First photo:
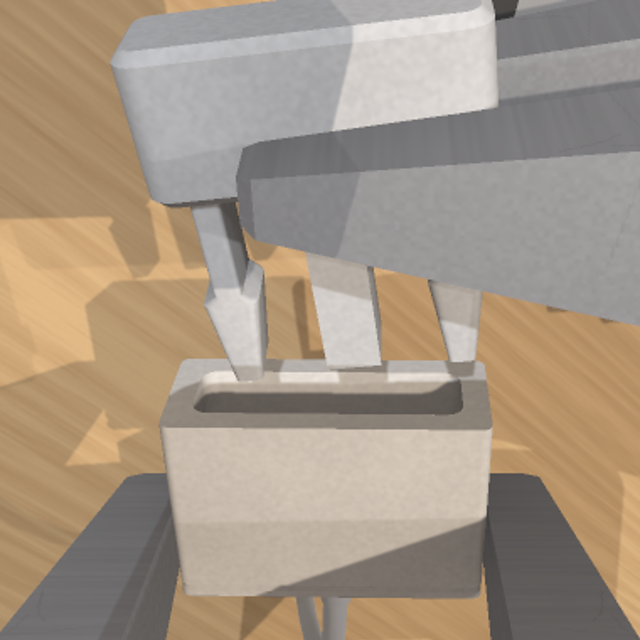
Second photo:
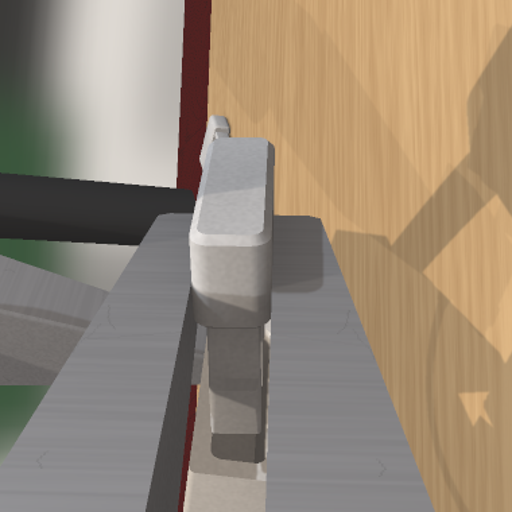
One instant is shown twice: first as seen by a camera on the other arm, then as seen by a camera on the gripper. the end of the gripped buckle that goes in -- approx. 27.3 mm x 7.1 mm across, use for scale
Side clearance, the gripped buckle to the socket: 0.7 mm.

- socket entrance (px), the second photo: (243, 387)
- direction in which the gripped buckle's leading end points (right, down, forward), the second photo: [0.00, 0.88, 0.47]
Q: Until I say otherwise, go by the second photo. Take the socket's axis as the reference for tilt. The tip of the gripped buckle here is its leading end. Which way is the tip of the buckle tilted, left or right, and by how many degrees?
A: Right, 8.6 degrees
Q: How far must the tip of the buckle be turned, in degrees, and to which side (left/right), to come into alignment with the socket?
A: 8.6 degrees, left
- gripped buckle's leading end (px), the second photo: (240, 376)
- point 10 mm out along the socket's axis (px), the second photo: (251, 344)
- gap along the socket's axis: 5.8 mm
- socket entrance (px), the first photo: (329, 392)
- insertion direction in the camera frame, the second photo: [-0.14, 0.82, 0.56]
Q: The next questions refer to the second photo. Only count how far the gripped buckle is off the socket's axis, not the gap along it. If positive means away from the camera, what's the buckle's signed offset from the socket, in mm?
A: -3.1 mm
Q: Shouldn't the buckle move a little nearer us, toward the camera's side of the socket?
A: No
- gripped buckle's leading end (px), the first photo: (356, 350)
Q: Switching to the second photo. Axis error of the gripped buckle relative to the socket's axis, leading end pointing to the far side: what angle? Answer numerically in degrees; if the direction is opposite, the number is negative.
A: -6.0
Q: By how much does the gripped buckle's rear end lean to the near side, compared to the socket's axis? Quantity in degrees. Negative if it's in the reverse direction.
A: -6.0
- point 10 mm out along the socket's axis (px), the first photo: (326, 309)
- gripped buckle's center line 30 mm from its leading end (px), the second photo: (236, 209)
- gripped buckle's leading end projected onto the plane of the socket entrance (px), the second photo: (236, 401)
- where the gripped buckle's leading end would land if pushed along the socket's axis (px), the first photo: (356, 397)
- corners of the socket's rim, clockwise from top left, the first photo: (203, 371), (460, 373), (464, 415), (189, 412)
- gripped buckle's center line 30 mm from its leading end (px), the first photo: (308, 68)
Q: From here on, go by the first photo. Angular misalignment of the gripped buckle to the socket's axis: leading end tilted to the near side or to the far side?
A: far side
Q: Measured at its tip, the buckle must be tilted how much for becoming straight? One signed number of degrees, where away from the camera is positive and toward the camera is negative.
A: -7.8°
